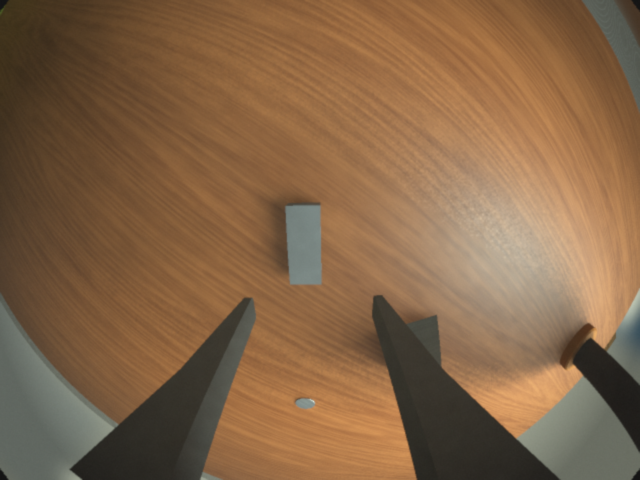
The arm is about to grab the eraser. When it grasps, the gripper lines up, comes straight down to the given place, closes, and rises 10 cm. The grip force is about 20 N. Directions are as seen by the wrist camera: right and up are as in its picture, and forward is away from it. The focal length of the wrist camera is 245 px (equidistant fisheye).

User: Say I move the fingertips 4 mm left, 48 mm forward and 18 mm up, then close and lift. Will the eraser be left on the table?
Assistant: No.

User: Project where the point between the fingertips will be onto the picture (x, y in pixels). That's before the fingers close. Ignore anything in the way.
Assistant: [309, 264]

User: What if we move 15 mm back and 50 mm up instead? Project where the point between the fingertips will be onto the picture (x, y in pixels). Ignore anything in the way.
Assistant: [311, 205]

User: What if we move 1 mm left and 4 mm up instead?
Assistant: [311, 300]

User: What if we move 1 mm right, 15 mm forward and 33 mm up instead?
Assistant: [315, 243]
